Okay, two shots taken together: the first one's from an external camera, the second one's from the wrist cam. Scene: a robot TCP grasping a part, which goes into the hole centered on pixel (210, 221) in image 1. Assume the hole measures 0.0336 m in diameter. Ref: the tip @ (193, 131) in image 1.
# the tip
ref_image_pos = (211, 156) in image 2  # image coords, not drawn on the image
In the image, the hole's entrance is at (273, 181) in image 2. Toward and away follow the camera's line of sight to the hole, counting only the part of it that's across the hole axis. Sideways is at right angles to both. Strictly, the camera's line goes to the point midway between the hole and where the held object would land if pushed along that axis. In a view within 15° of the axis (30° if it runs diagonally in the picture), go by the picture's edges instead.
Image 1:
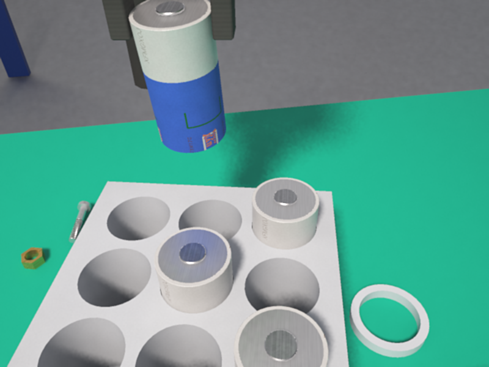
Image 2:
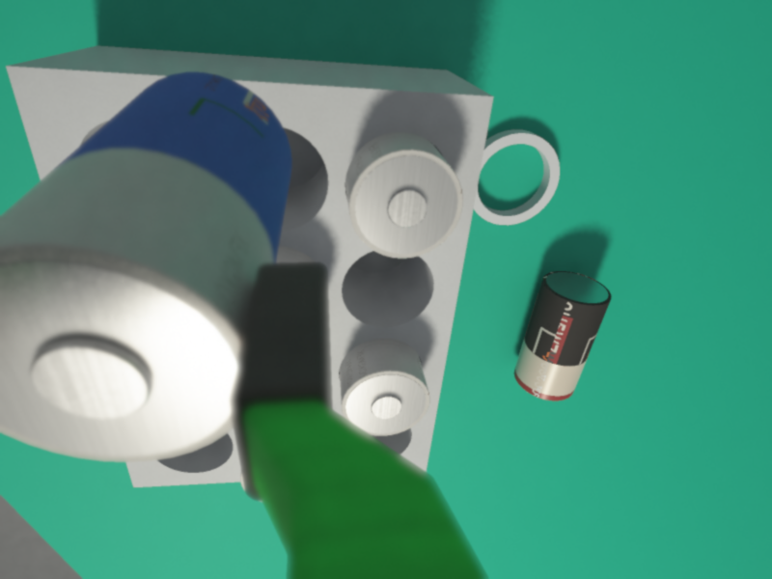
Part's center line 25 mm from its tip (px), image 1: (185, 88)
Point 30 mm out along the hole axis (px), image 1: (205, 176)
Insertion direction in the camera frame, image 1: [0.02, 0.77, 0.64]
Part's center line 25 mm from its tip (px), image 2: (181, 214)
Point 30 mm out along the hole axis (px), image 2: (264, 220)
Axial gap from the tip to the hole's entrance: 42.8 mm
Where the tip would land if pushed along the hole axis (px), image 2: (240, 113)
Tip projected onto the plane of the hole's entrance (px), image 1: (201, 195)
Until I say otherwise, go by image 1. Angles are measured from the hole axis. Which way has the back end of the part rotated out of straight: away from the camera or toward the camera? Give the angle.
Toward the camera, 6°
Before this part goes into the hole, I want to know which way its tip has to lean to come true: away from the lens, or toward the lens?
Toward the lens
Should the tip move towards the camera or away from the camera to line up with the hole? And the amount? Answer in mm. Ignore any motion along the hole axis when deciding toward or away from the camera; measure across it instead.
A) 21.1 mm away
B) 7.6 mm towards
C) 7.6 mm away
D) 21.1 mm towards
D
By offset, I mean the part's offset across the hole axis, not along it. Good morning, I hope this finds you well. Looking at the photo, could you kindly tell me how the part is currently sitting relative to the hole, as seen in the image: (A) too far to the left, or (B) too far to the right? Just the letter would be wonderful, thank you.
A
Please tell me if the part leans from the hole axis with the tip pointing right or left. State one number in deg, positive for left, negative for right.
-3
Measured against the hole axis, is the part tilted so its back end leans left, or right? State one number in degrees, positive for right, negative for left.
-3
